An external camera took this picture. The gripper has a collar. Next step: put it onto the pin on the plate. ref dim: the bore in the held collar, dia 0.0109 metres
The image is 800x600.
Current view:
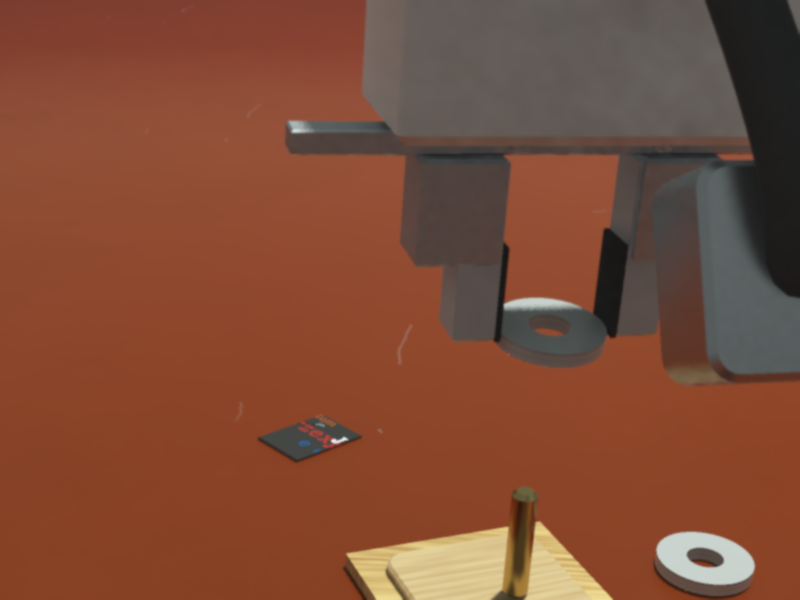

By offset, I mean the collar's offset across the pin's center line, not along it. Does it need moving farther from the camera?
Yes.
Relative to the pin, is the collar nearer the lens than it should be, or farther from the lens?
Nearer
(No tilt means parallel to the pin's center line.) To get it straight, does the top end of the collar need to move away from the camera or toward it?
Away
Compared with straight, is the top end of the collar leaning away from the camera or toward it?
Toward
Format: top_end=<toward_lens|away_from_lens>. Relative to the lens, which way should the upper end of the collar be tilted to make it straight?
top_end=away_from_lens
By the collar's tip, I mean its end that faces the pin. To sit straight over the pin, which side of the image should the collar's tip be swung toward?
Right
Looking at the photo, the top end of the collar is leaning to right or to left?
right
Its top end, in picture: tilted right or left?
right
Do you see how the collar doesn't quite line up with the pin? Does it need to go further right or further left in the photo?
It needs to go further left.
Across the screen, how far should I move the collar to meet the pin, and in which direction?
1.4 mm to the left
